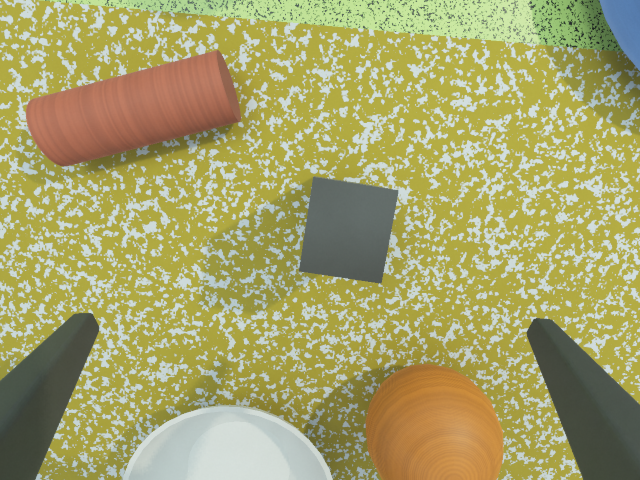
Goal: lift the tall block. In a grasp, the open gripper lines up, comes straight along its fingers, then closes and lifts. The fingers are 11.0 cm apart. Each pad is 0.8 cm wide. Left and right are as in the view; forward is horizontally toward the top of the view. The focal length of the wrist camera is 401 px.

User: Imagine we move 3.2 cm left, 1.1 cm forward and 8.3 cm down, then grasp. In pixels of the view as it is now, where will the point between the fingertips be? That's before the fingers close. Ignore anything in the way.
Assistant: (243, 233)

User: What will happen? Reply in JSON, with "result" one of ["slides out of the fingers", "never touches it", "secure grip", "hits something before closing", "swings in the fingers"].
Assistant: {"result": "hits something before closing"}
